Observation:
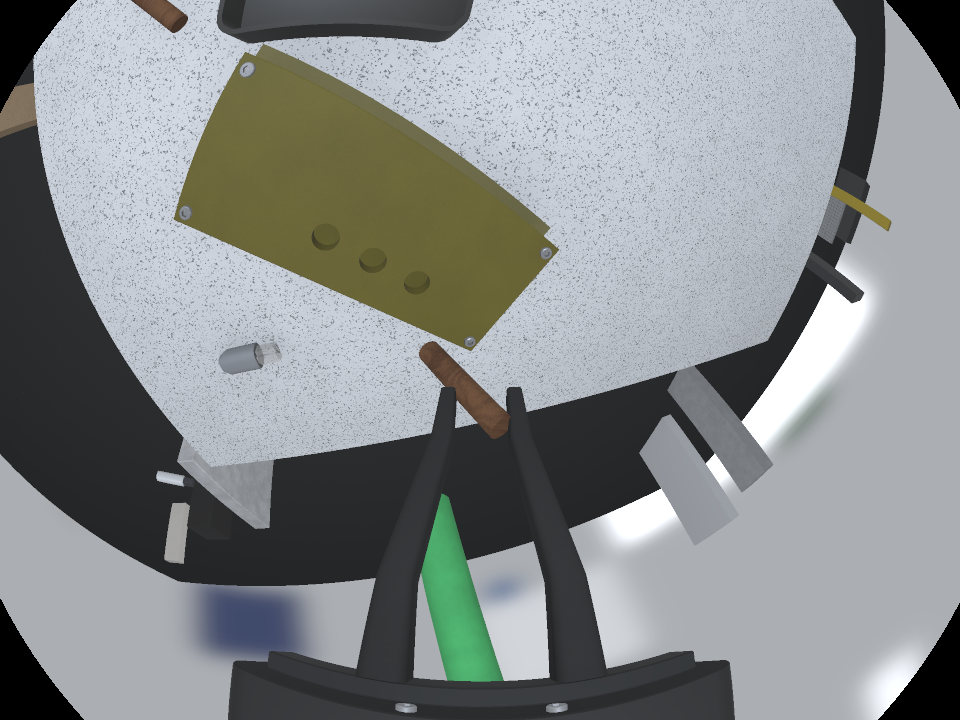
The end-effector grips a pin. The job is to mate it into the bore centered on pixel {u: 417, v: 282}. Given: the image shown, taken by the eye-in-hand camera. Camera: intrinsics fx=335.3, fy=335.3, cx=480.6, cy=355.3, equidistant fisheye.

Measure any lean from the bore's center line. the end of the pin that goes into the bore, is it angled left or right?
left
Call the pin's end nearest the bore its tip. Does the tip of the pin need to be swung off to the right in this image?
Yes.
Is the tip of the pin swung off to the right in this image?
No.
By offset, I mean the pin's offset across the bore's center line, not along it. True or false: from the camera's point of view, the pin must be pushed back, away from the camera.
False
